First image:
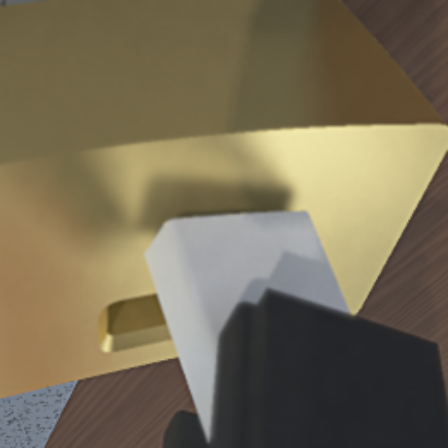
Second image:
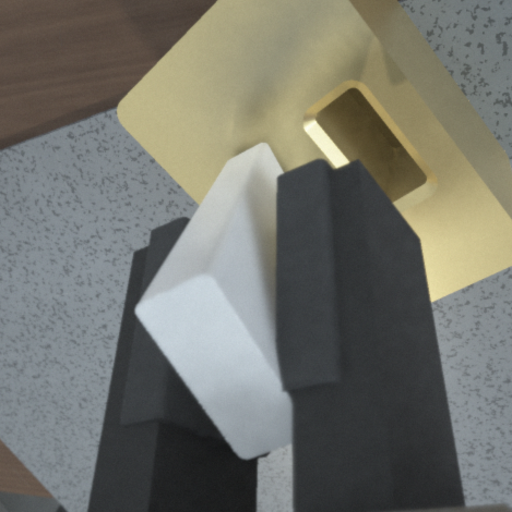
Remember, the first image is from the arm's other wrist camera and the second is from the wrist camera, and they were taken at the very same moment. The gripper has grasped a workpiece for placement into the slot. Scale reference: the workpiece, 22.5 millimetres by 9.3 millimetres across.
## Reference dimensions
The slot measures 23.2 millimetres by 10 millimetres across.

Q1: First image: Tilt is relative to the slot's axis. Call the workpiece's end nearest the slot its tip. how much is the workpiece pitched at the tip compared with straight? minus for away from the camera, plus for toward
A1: +14°
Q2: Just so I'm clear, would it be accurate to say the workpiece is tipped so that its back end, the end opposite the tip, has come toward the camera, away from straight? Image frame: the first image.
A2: No
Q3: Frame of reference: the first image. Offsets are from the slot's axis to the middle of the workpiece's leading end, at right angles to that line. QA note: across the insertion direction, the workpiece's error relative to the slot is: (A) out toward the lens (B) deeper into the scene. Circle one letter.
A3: A
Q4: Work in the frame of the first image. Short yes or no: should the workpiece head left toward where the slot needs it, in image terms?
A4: Yes
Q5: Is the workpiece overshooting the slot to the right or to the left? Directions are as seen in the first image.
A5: right
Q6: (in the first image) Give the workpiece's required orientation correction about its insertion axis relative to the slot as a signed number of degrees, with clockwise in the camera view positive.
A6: -12°
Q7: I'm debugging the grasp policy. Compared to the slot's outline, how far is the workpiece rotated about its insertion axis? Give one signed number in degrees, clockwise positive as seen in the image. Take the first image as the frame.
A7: 12°
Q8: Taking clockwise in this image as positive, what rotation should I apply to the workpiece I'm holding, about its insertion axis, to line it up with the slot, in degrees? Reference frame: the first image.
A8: -12°
